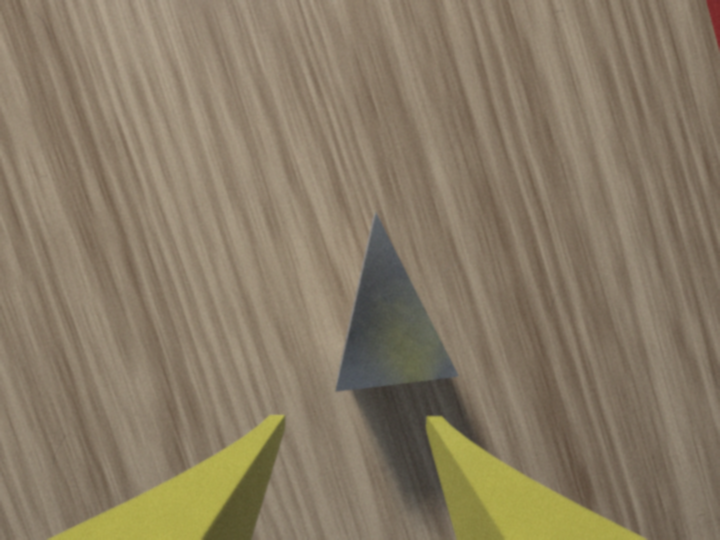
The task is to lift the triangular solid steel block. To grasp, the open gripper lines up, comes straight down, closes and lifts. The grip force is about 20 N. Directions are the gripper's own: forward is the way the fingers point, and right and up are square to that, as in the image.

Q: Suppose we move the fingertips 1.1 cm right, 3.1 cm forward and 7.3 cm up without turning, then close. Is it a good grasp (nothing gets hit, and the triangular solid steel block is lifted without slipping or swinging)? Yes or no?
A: No

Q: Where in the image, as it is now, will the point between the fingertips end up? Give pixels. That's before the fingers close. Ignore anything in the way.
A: [387, 189]

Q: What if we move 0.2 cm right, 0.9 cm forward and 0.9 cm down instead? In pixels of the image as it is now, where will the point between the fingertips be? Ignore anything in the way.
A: [360, 436]

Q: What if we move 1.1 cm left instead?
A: [319, 421]
